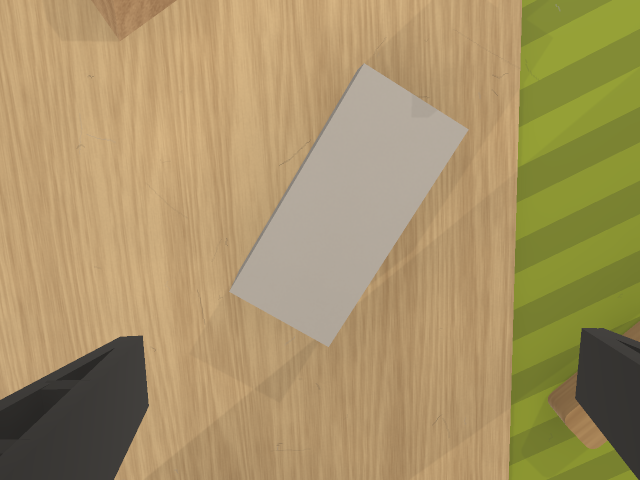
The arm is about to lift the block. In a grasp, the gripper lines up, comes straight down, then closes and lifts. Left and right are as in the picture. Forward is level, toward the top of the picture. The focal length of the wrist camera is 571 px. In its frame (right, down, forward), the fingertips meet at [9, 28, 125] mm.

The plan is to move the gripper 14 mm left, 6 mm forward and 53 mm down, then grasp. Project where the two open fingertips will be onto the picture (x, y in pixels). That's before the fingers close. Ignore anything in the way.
[149, 278] and [458, 273]

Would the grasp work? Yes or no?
No

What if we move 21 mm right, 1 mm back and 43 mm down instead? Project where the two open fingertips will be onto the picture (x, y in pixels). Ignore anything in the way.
[260, 309] and [583, 304]

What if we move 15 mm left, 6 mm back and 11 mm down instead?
[97, 376] and [493, 369]

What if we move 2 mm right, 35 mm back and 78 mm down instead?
[218, 365] and [478, 361]

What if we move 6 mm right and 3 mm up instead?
[169, 378] and [612, 370]

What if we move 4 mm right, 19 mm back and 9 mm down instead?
[180, 427] and [572, 419]

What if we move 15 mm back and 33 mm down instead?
[183, 367] and [520, 361]

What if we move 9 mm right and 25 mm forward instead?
[181, 260] and [632, 253]

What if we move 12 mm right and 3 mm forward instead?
[200, 356] and [634, 348]
